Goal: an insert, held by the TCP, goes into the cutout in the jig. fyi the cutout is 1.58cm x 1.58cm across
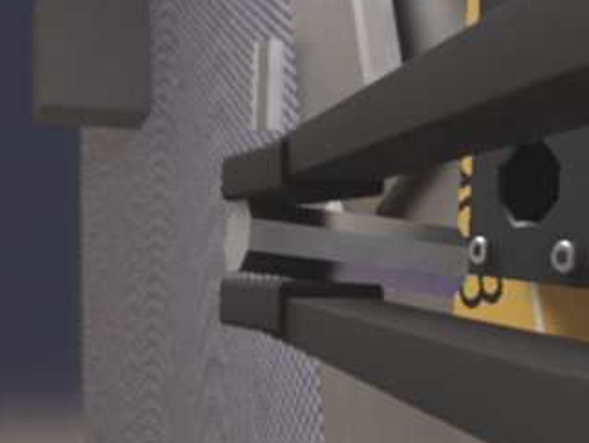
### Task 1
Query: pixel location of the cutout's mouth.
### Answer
x=526, y=182
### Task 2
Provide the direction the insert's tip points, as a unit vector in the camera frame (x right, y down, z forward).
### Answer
[0.98, 0.13, 0.15]
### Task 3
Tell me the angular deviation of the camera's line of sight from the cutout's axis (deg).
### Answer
50.5
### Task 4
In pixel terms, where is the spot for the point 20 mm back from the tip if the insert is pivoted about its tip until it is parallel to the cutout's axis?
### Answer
x=356, y=260
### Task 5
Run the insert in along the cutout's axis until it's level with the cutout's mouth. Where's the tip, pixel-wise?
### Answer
x=510, y=264
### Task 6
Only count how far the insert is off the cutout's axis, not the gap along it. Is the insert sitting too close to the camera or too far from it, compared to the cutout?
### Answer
Too far
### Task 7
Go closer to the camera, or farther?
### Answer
Closer.
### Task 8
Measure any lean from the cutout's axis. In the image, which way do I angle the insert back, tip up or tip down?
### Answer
Tip up
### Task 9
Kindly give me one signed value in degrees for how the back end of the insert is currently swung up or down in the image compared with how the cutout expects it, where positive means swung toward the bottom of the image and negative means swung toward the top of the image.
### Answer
-5.3°
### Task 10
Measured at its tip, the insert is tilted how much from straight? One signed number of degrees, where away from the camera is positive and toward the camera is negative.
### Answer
-3.6°
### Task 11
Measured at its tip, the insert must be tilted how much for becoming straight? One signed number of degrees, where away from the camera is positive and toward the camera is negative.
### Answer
+3.6°
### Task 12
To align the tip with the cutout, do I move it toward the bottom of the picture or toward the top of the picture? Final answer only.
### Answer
Up
